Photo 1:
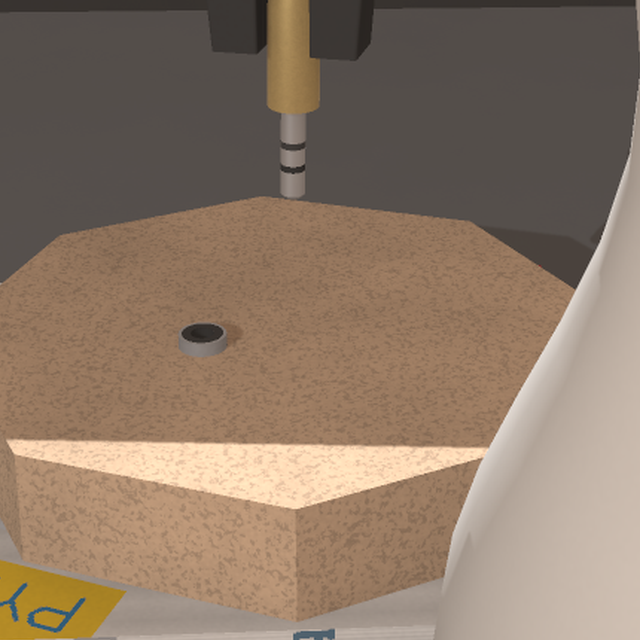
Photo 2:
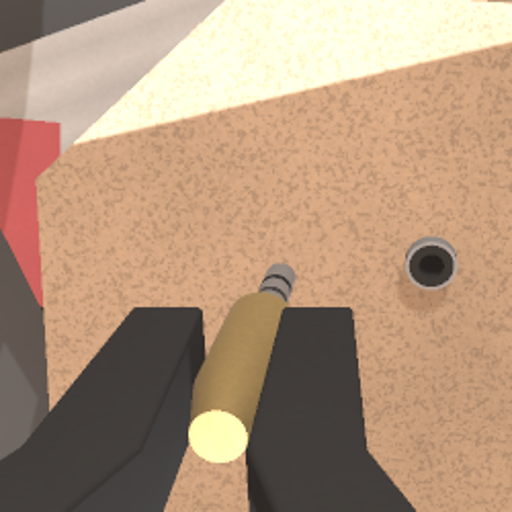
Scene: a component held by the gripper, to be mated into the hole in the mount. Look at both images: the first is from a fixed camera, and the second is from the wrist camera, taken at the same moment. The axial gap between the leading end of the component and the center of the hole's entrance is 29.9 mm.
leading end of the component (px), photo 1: (292, 195)
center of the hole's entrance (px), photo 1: (202, 333)
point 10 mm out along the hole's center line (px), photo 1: (200, 276)
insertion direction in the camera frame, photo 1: [0.03, 0.94, 0.33]
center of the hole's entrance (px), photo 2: (431, 266)
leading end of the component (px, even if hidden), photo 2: (281, 275)
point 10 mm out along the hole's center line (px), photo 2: (433, 293)
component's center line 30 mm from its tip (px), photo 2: (231, 402)
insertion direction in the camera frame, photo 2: [0.00, -0.32, 0.95]
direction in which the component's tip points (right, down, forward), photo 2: [0.03, -0.30, 0.95]
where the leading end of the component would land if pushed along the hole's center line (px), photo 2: (304, 194)
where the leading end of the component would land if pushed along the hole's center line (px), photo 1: (295, 380)
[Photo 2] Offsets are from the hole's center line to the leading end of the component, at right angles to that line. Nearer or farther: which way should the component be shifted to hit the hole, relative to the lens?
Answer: Farther
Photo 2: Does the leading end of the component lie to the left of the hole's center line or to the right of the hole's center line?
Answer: left
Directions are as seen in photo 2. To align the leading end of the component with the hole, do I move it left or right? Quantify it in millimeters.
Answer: right, 19.4 mm
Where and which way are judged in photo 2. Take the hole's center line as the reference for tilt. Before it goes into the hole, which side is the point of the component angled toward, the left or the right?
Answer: It's angled toward the right.
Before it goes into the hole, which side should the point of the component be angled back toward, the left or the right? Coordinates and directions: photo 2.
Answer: It should be angled back toward the left.
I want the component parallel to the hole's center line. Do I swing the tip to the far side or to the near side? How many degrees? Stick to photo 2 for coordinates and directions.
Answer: near side, 1 deg
